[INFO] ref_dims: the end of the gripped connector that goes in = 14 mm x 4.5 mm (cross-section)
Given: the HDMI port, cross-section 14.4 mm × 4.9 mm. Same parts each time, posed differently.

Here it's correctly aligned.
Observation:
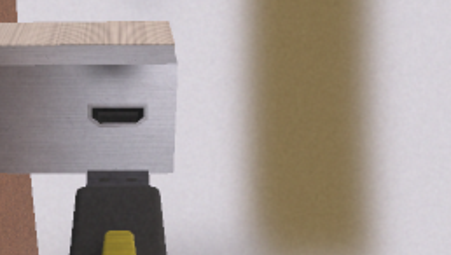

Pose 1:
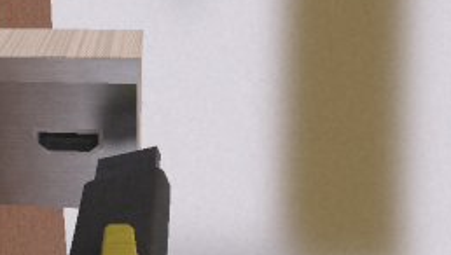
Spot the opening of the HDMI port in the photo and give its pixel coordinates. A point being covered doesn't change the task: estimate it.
(68, 142)
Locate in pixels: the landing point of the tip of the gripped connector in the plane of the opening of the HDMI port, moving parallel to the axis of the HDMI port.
(131, 146)

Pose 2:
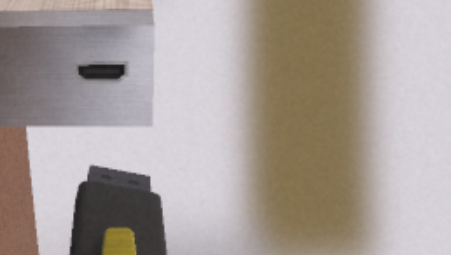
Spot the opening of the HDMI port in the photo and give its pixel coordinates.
(101, 72)
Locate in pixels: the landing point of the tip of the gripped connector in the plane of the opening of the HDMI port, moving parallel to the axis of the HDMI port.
(117, 80)

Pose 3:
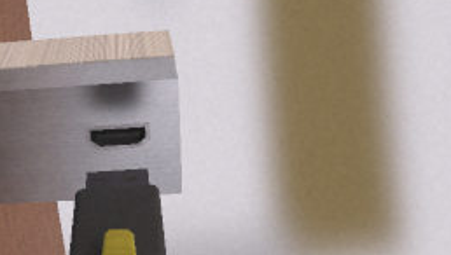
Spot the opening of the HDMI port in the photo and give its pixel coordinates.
(118, 136)
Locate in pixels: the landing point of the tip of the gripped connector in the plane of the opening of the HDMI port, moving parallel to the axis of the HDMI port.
(117, 136)

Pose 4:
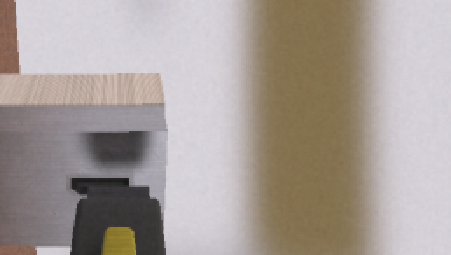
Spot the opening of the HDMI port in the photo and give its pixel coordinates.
(100, 186)
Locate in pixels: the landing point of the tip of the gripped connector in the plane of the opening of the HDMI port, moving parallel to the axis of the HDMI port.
(118, 177)

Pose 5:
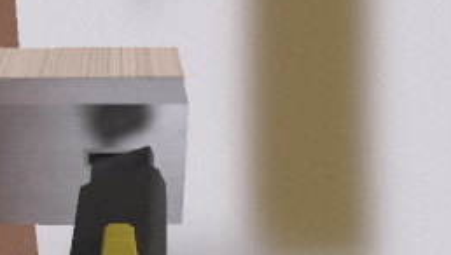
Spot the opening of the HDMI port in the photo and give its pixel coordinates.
(118, 161)
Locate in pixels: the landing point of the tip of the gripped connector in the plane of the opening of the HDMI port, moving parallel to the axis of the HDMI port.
(124, 146)
